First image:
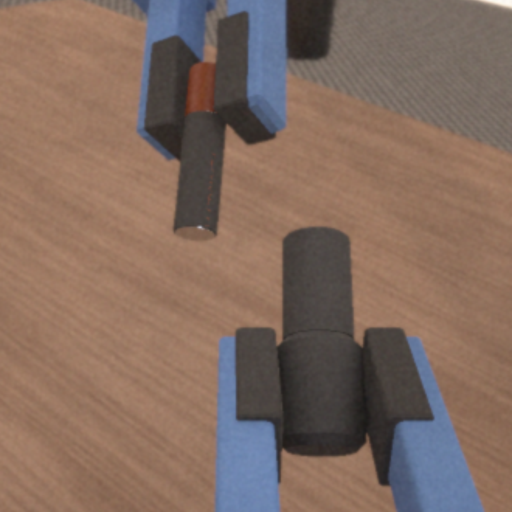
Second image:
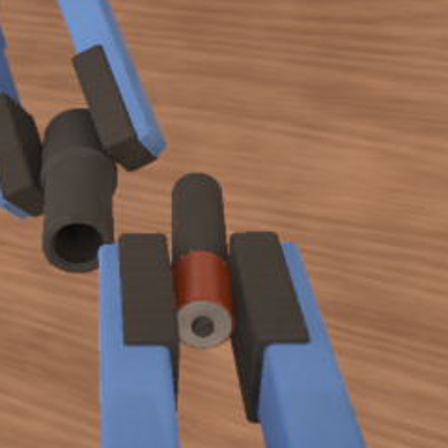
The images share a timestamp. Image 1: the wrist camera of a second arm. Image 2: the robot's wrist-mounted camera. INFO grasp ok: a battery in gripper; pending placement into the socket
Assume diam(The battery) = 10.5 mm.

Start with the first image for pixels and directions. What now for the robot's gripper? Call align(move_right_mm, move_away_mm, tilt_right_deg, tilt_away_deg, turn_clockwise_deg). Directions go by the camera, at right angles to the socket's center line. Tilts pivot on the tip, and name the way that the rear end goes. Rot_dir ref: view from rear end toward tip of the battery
align(28.4, 0.9, -3, 6, 0)
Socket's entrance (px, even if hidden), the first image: (316, 240)
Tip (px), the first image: (194, 234)
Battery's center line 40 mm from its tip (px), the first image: (209, 85)
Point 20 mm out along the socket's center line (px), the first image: (314, 167)
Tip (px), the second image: (196, 193)
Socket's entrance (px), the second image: (78, 245)
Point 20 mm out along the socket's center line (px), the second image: (77, 307)
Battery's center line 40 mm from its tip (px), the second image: (202, 309)
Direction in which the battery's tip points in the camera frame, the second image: [0.07, -0.40, 0.91]
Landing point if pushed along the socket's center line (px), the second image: (196, 191)
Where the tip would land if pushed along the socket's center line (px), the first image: (194, 237)
